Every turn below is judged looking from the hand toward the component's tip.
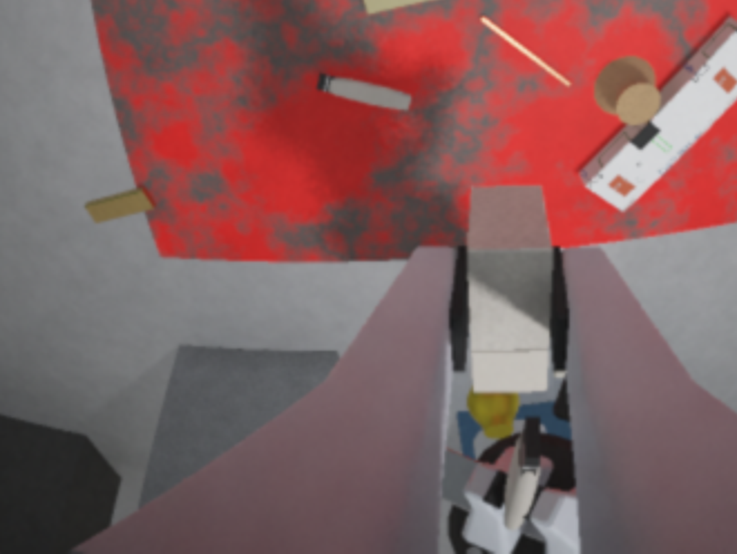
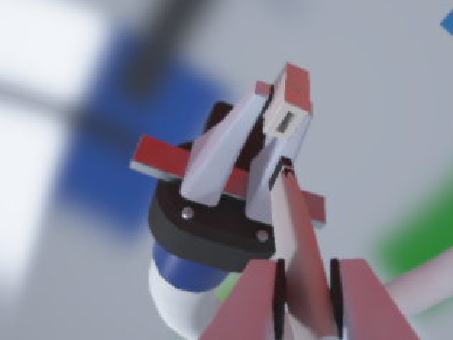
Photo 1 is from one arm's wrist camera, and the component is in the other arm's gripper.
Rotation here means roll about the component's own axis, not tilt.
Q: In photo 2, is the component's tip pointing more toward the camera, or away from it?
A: Away
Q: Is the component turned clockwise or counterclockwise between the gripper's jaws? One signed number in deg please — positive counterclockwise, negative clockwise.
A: -26
